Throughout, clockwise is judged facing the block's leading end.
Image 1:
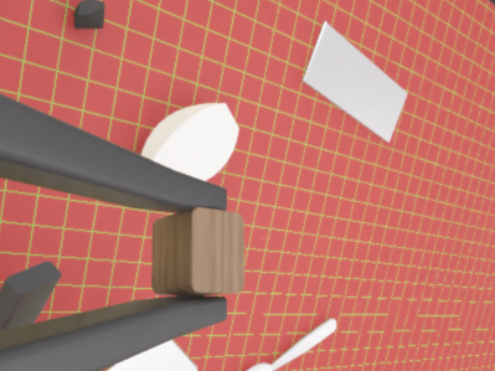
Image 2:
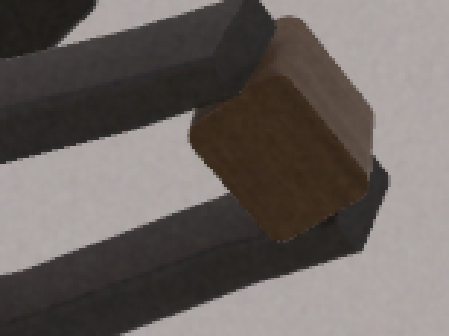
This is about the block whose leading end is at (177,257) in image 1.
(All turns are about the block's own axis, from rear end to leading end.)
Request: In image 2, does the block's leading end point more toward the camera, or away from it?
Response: toward

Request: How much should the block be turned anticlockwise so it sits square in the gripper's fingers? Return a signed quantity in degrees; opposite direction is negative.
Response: -4
